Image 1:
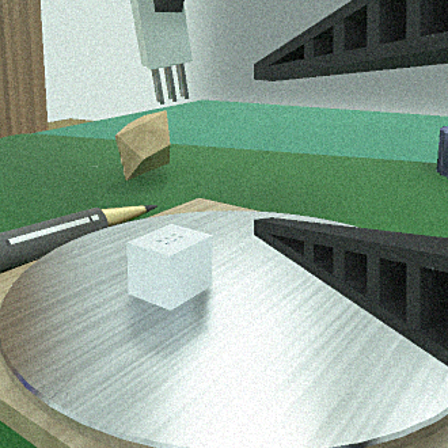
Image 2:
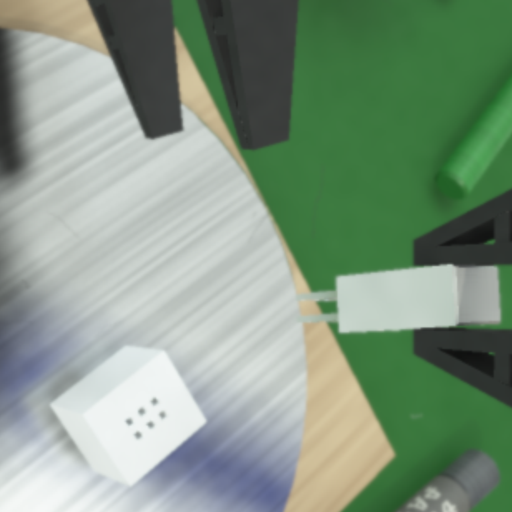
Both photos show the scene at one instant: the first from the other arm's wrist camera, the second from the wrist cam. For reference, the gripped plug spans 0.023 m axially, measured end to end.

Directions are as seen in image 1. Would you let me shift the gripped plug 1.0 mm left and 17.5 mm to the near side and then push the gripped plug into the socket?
Not yet. That move goes the wrong way. Swing the gripped plug's rear end 8 degrees right and 7 degrees to the far side, pivoting on its leading end. Twist it 33 degrees counterclockwise, as seen from its rear end. Shift the gripped plug 1.0 mm left and 17.5 mm to the far side. Then push it straight in.
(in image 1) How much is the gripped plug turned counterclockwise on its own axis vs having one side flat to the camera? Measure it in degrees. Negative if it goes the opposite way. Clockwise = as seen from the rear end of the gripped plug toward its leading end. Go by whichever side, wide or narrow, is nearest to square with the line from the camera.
15
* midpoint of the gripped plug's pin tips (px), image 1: x=172, y=100
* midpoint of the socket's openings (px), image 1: x=170, y=238
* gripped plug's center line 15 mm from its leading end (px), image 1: x=160, y=24
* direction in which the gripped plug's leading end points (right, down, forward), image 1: [0.14, 0.94, 0.32]
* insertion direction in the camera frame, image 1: [0.00, 0.98, 0.20]
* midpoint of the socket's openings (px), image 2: x=146, y=418
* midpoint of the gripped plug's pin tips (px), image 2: x=313, y=308
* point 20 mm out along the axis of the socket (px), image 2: x=216, y=436
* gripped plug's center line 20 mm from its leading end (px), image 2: x=454, y=296
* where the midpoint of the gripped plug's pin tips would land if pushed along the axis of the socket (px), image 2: x=168, y=304
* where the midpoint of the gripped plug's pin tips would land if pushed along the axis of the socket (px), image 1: x=175, y=268
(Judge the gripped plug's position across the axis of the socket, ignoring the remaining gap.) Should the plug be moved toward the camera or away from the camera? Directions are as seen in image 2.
toward the camera
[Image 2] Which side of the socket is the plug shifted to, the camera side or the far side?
The far side, 0.9 mm.
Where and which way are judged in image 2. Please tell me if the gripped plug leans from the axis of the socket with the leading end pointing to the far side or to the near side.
near side
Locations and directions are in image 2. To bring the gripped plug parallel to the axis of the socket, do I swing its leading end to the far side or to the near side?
far side
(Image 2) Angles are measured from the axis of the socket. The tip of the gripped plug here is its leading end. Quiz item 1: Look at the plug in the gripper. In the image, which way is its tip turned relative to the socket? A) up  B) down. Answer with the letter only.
B
